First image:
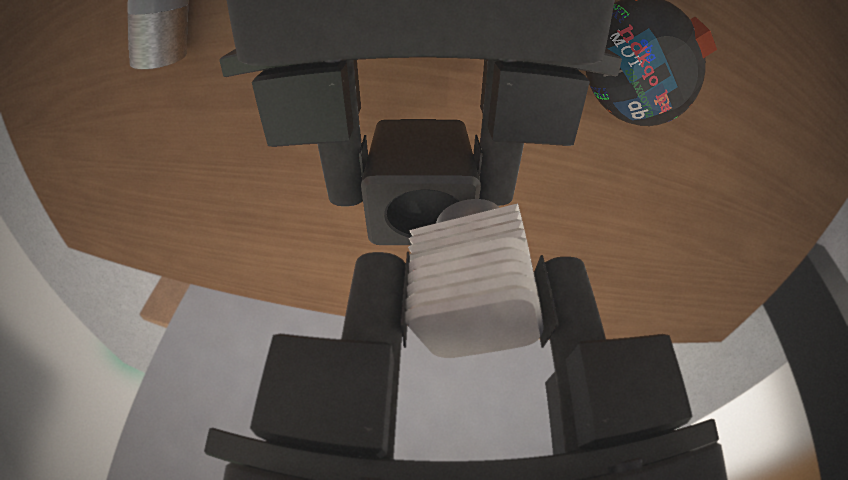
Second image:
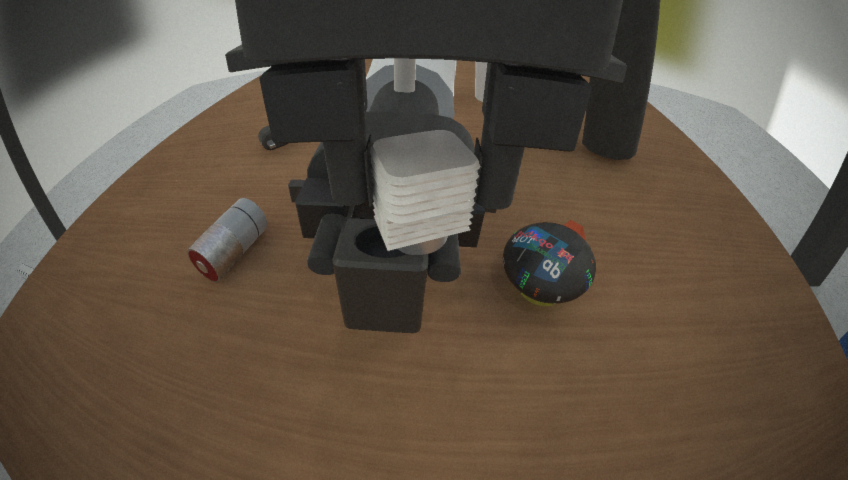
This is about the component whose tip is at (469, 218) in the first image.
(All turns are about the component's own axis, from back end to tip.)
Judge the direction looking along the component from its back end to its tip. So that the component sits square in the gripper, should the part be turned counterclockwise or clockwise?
clockwise

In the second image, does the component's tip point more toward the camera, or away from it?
away

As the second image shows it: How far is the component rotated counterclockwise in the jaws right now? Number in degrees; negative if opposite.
21
